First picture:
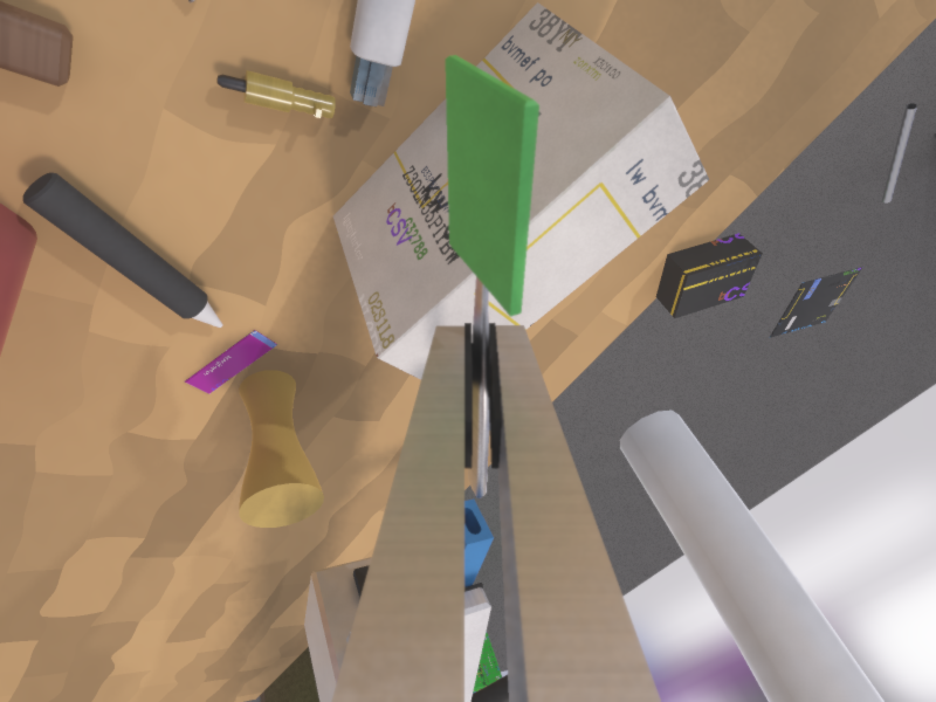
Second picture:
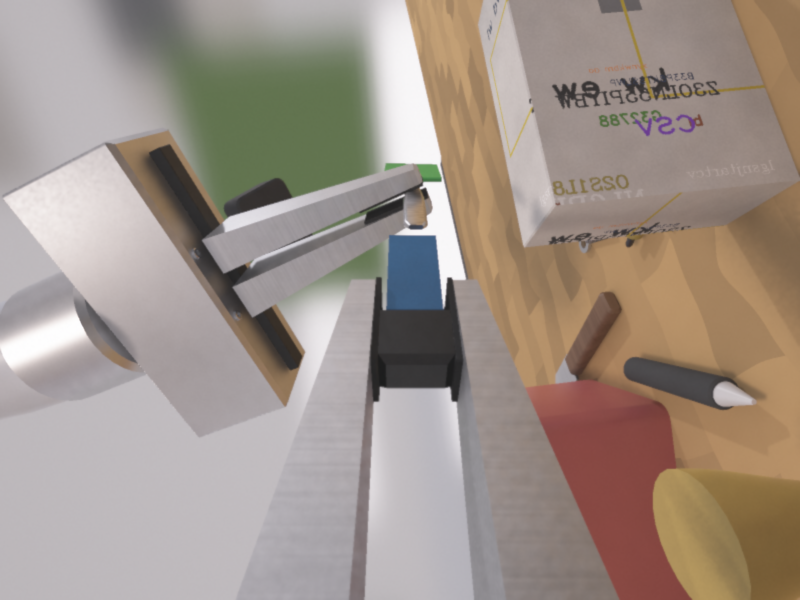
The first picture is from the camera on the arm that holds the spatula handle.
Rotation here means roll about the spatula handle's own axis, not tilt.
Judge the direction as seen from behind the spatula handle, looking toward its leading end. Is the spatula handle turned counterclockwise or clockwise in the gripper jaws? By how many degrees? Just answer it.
24 degrees counterclockwise
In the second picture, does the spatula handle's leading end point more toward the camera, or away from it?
Toward
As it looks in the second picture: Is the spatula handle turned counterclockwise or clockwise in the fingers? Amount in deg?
24 degrees clockwise
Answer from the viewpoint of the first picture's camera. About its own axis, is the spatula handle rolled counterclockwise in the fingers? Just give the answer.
Yes
